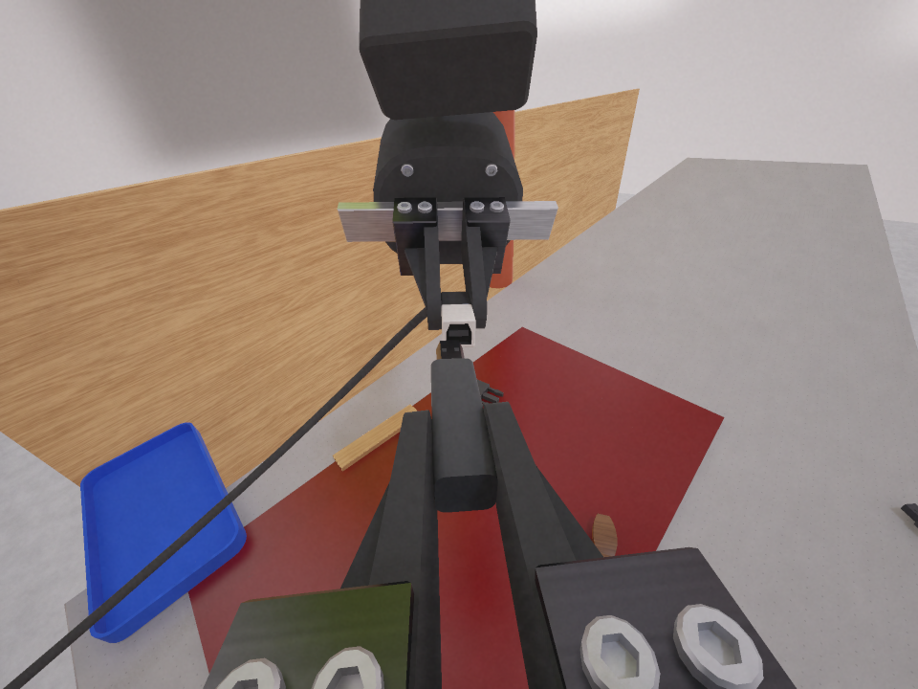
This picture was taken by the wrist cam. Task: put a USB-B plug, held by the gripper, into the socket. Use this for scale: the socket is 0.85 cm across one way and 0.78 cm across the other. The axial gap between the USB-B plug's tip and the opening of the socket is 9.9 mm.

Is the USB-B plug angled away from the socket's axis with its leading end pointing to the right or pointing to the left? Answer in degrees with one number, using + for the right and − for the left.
-1
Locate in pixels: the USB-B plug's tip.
(449, 350)
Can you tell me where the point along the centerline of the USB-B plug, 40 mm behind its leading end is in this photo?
(461, 453)
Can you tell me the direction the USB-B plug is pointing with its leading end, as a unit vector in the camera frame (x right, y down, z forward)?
[-0.08, -0.50, 0.86]
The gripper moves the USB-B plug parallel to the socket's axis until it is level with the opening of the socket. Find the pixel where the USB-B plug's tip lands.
(448, 334)
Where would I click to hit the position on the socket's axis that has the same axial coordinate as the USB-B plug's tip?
(461, 349)
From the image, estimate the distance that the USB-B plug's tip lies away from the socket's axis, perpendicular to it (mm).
3.6 mm
